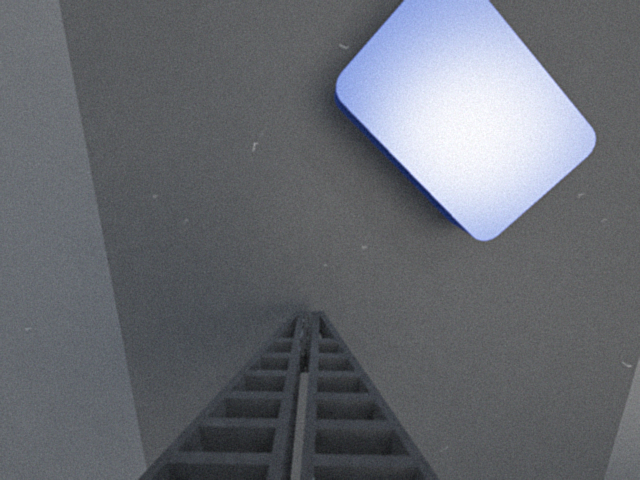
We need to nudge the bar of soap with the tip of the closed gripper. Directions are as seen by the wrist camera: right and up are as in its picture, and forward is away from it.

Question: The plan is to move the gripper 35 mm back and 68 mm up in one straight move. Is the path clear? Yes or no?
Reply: Yes

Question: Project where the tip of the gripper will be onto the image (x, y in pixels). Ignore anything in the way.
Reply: (305, 141)
